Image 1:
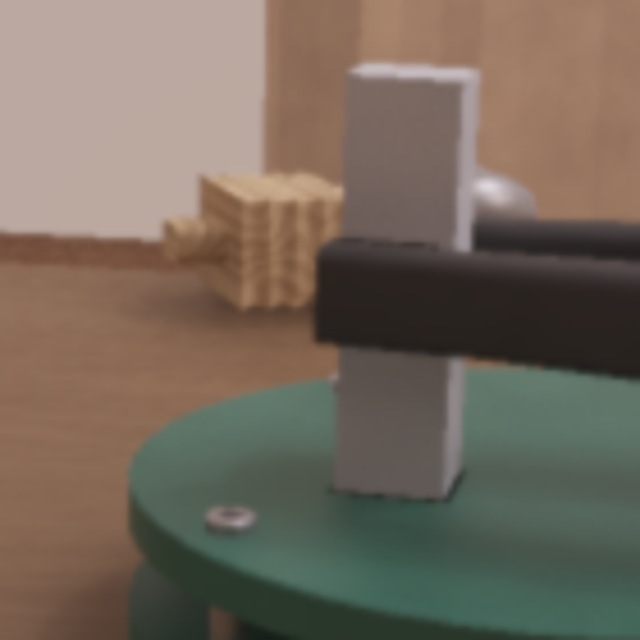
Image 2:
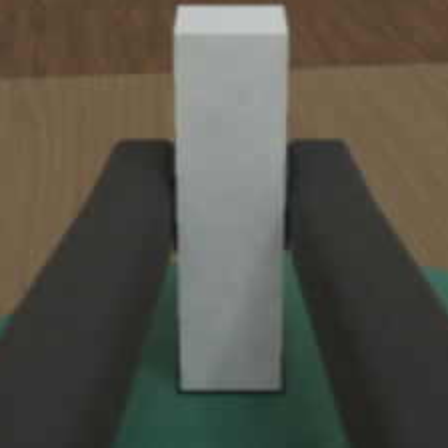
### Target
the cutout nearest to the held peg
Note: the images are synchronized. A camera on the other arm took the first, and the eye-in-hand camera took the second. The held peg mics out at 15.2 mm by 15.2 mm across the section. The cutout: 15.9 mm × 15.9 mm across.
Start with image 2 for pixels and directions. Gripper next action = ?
It's lined up and straight, so guide it straight in.
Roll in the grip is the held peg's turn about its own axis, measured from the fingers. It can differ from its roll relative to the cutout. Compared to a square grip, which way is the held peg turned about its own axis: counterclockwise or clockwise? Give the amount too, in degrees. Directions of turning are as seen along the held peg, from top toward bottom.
0 deg
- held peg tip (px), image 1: (398, 479)
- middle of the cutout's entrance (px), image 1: (398, 480)
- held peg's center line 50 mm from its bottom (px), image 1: (412, 116)
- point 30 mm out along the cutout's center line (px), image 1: (406, 268)
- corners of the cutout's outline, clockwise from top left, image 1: (353, 460), (462, 470), (445, 502), (331, 491)
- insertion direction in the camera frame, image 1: [-0.05, 0.94, 0.33]
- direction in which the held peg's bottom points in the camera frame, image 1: [-0.05, 0.94, 0.33]
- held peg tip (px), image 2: (230, 363)
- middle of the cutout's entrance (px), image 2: (230, 364)
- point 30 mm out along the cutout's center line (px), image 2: (230, 190)
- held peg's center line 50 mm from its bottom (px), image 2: (230, 59)
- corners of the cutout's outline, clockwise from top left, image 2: (182, 338), (278, 338), (283, 392), (178, 392)
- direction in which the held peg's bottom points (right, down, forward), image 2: [0.00, 0.92, 0.39]
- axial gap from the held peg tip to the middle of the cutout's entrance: 0 mm
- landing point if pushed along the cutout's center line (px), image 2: (230, 364)
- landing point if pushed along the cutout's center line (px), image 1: (398, 480)
